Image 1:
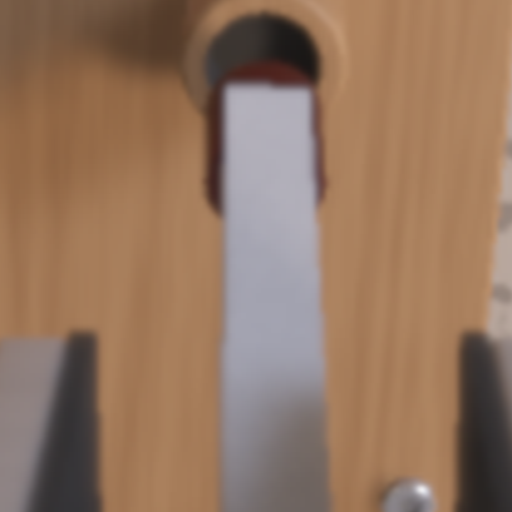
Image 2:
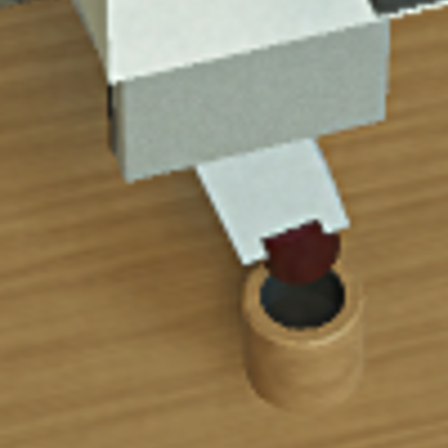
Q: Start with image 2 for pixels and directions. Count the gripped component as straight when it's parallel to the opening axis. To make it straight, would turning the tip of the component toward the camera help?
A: Yes
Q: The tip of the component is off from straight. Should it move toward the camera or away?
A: toward
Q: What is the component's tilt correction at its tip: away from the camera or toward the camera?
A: The tip needs 5° toward the camera.
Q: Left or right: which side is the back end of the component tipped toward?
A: Left
